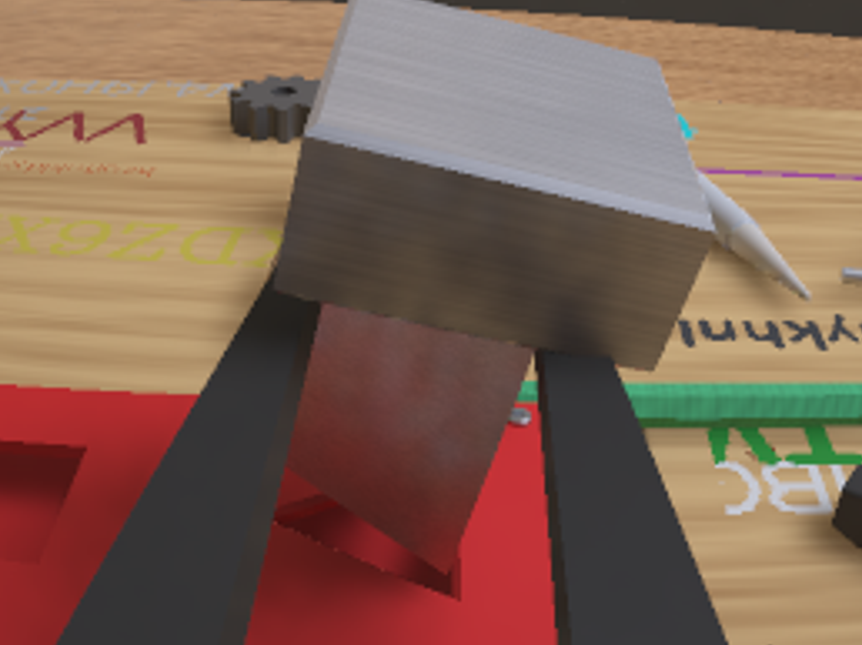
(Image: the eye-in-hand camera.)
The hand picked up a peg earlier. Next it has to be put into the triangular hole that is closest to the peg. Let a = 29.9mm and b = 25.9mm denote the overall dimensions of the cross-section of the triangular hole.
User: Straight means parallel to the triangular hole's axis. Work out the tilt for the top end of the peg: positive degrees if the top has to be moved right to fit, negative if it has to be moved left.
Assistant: -12°

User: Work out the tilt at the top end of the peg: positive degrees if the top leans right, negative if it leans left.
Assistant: +12°

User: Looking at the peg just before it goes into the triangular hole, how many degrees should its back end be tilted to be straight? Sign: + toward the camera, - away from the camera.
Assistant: -7°

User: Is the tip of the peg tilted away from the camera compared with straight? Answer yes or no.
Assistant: yes

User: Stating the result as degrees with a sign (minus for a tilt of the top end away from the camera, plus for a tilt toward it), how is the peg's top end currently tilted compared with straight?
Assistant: +7°
